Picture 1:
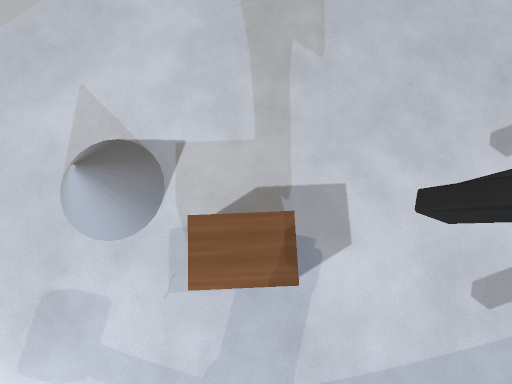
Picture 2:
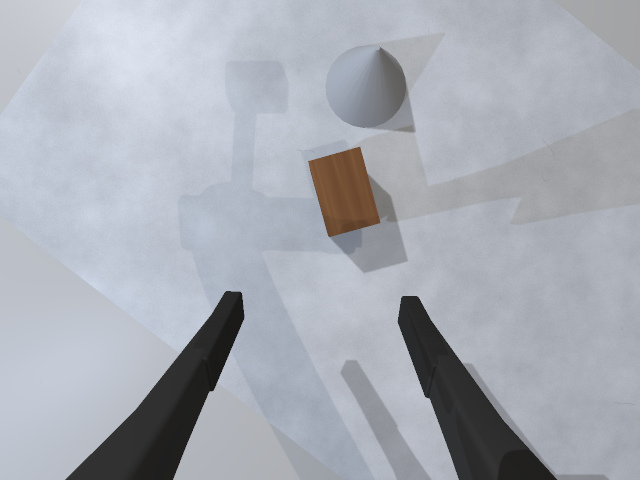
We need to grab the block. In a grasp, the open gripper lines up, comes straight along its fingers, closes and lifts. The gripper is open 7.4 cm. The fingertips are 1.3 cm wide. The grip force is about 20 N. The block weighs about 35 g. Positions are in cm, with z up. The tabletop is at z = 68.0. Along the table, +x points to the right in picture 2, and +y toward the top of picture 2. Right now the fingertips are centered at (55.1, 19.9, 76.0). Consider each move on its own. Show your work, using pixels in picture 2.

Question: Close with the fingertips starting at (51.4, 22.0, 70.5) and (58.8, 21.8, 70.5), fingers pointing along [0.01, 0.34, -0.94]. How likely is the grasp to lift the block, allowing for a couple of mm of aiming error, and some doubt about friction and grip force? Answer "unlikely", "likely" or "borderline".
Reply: Open fingertips: (267, 253) and (377, 256)
Their height above the table: 2.5 cm
Way in: clear.
Between the pads: nothing. They close 0.7 cm to the side of it.
Answer: unlikely

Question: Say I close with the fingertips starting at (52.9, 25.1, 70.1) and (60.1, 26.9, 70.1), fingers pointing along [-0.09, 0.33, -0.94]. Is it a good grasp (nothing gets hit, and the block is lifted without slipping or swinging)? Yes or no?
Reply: Open fingertips: (290, 208) and (396, 180)
Their height above the table: 2.1 cm
Way in: clear.
The fingers overlap it by 1.8 cm from their tips.
Width at the pads: 3.3 cm
Once gripped, the pads press on it head-on.
Weight: about 35 g
Center of mass: (342, 195)
The pads can hold that.
Answer: Yes

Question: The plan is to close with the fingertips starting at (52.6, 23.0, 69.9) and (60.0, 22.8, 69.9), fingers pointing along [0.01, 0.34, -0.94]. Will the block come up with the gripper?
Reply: Open fingertips: (285, 238) and (393, 241)
Their height above the table: 1.9 cm
Way in: clear.
The fingers overlap it by 1.1 cm from their tips.
They meet a corner or a slope.
That's too steep for friction to hold.
Answer: No.

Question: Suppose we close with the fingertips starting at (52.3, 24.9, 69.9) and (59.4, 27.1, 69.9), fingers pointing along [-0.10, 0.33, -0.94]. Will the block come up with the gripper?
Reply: Open fingertips: (281, 211) and (384, 178)
Their height above the table: 1.9 cm
Way in: clear.
The fingers overlap it by 1.9 cm from their tips.
Width at the pads: 3.4 cm
Once gripped, the pads press on it head-on.
Weight: about 35 g
Center of mass: (342, 195)
The pads can hold that.
Answer: Yes

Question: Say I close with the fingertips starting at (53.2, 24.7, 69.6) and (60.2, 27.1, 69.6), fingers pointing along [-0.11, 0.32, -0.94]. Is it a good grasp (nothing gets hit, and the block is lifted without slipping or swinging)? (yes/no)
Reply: Open fingertips: (295, 213) and (396, 178)
Their height above the table: 1.6 cm
Way in: clear.
The fingers overlap it by 2.3 cm from their tips.
Width at the pads: 3.3 cm
Once gripped, the pads press on it head-on.
Weight: about 35 g
Center of mass: (342, 195)
The pads can hold that.
Answer: yes

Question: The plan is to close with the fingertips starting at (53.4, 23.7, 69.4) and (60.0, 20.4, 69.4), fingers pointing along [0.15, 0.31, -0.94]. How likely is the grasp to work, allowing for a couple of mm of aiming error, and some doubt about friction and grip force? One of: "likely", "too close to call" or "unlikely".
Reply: Open fingertips: (297, 228) and (390, 275)
Their height above the table: 1.4 cm
Way in: clear.
The fingers overlap it by 0.2 cm from their tips.
They only catch its edge, so the first finger pushes it aside.
Answer: unlikely
